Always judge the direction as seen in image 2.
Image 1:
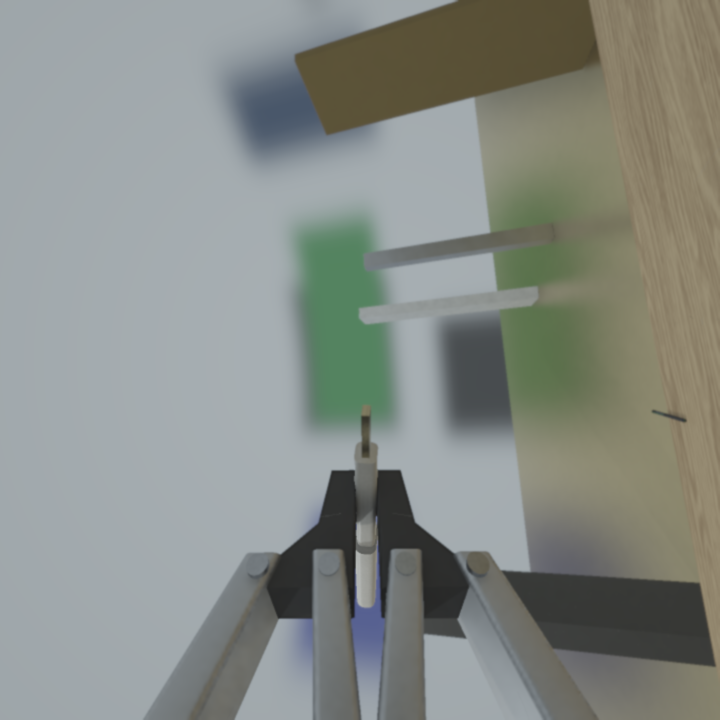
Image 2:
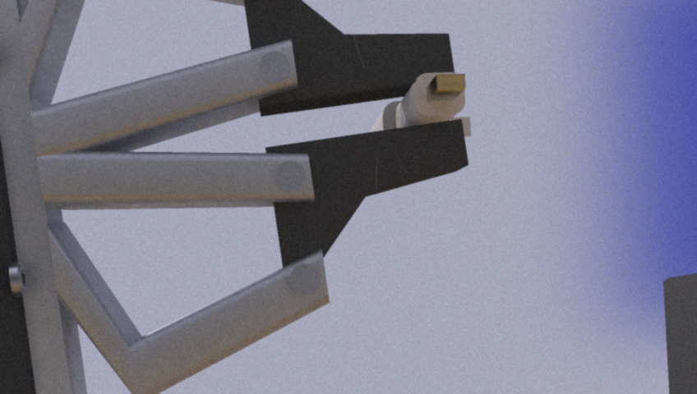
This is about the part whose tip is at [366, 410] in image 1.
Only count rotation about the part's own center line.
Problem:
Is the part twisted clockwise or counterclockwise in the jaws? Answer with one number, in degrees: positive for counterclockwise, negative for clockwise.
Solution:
-6
